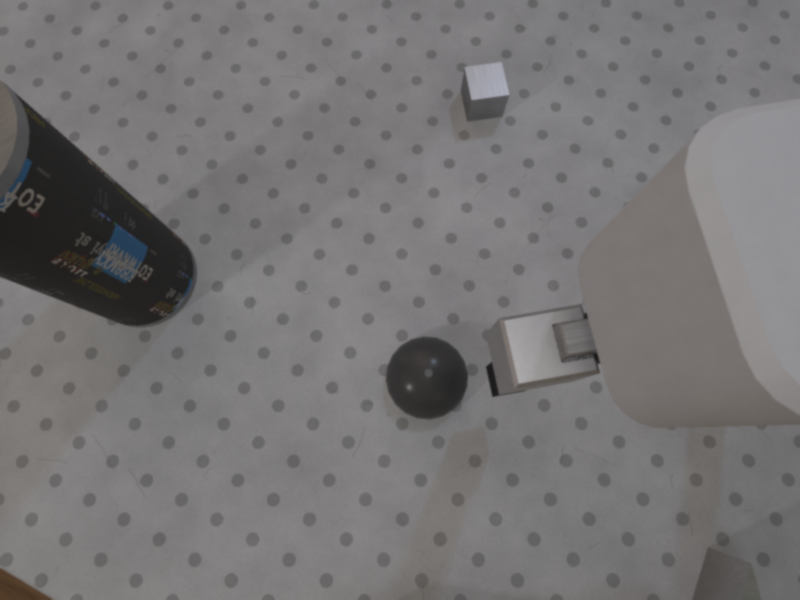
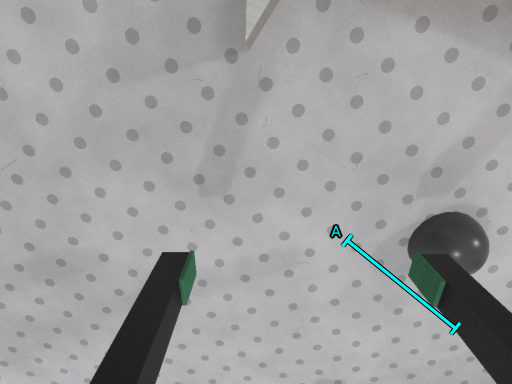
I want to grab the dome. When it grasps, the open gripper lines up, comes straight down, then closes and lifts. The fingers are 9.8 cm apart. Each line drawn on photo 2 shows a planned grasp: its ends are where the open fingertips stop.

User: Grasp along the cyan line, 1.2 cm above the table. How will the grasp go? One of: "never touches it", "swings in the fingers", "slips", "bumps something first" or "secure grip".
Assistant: never touches it
